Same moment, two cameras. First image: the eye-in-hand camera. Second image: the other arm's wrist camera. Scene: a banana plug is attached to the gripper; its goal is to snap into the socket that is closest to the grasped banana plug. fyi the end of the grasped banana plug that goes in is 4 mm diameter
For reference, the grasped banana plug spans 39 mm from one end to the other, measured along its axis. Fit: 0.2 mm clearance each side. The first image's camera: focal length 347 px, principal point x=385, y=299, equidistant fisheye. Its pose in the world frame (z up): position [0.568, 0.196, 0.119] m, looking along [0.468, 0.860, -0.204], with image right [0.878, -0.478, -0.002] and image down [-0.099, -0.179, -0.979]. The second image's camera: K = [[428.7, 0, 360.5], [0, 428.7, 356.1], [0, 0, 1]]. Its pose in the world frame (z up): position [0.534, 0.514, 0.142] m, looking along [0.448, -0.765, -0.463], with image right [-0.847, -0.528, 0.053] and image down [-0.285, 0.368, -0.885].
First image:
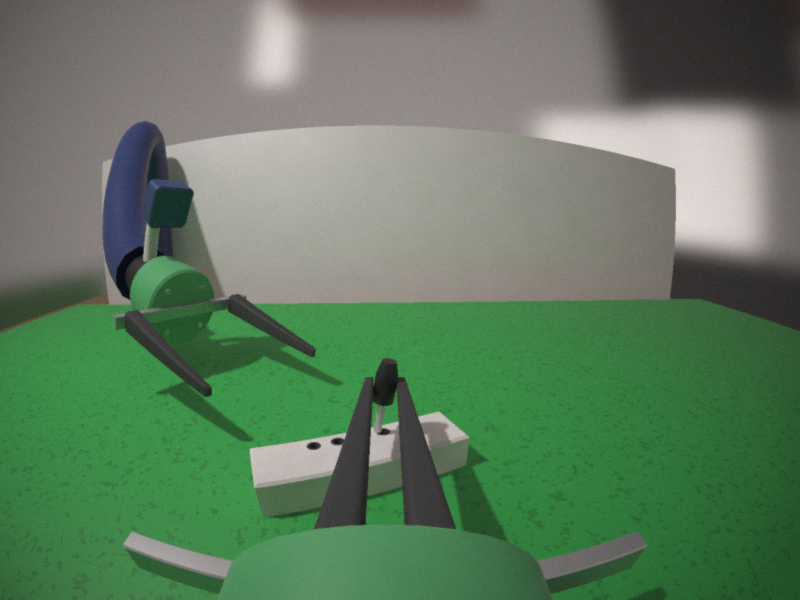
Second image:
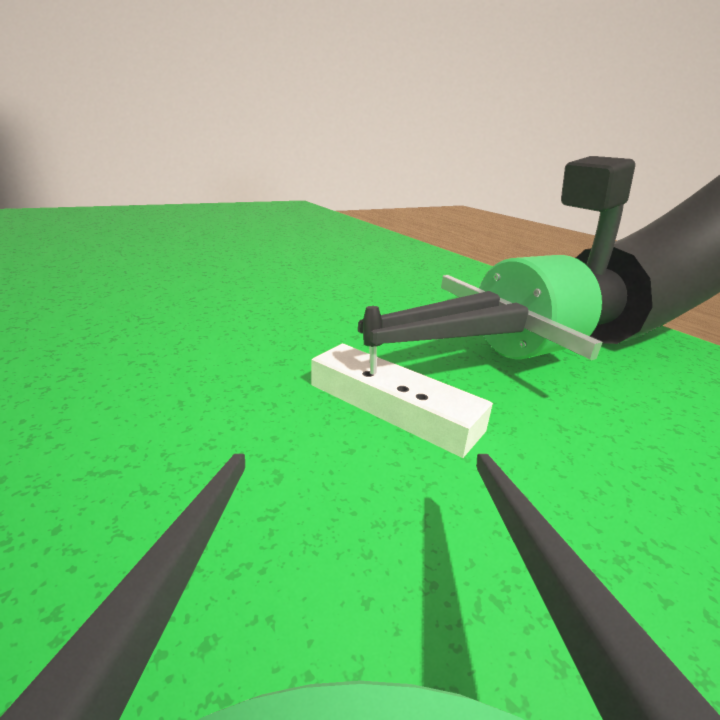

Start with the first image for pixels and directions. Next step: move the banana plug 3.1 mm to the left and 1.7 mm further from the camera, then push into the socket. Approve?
No. That move goes the wrong way. Swing the banana plug's rear end 9° to the left, pivoting on its bottom. Shift the banana plug 3.1 mm to the right and 1.7 mm further from the camera. Then guide it straight in.
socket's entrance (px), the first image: x=383, y=431
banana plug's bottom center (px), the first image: x=377, y=431
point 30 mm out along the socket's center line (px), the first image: x=383, y=378
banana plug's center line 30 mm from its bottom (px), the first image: x=386, y=378
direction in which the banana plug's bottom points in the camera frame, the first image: [-0.15, 0.97, 0.20]
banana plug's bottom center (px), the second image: x=373, y=373
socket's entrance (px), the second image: x=368, y=374
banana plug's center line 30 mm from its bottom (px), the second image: x=372, y=322
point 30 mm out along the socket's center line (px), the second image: x=371, y=326
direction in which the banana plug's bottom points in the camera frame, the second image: [0.03, 0.94, 0.34]
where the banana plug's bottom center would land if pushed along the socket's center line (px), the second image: x=373, y=375
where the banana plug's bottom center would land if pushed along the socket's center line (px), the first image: x=377, y=433
